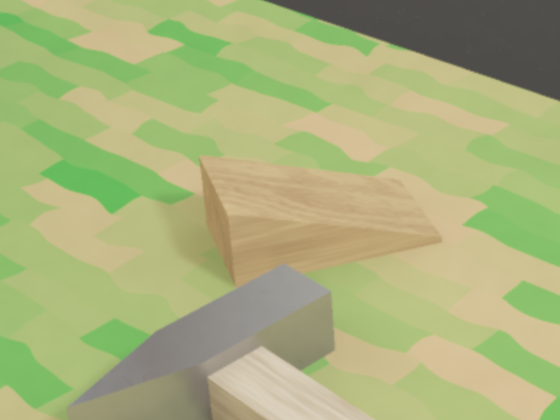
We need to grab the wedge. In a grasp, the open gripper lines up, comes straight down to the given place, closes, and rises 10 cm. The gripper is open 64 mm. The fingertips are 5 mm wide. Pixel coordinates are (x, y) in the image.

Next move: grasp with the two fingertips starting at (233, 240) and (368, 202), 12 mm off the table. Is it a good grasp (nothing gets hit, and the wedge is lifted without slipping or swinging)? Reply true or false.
false
